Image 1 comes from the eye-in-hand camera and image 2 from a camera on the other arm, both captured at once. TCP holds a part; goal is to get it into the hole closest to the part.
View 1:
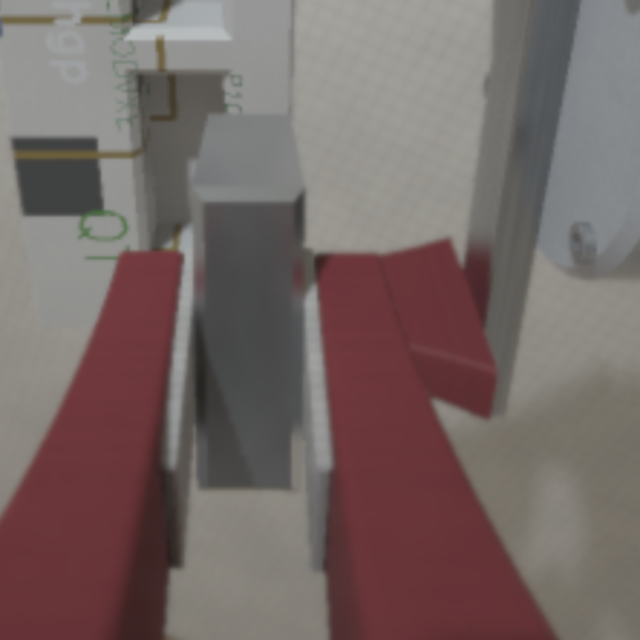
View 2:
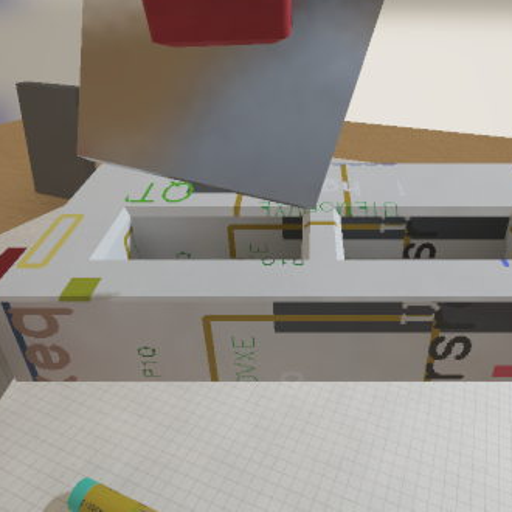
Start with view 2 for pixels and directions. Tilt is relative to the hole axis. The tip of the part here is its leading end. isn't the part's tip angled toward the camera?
no

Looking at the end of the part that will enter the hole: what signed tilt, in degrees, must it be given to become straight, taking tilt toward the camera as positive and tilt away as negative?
5°

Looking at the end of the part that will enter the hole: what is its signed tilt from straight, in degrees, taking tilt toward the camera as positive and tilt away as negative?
-5°

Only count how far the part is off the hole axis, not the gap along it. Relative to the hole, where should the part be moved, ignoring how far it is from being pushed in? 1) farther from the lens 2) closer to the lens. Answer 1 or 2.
1

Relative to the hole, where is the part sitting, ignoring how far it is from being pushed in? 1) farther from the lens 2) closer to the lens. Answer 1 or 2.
2

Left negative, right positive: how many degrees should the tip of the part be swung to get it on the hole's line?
15°

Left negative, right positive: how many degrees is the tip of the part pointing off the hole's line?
-15°

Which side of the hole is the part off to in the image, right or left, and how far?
Right, 0.6 mm
